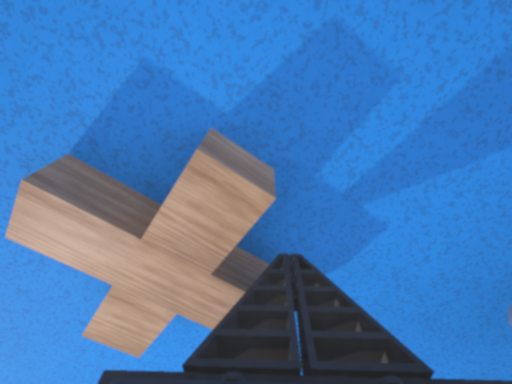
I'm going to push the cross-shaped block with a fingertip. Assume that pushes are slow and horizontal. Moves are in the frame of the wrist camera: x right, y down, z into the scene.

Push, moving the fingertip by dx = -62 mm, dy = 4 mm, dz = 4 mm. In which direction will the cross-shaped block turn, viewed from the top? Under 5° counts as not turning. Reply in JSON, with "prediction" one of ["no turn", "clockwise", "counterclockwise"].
{"prediction": "no turn"}

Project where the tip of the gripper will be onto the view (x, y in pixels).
(144, 265)

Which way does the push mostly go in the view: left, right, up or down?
left

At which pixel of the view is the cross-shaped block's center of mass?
(169, 259)

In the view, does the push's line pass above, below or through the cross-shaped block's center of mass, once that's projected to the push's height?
Through it

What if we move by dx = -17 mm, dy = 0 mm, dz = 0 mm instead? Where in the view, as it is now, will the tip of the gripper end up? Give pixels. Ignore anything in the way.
(249, 259)
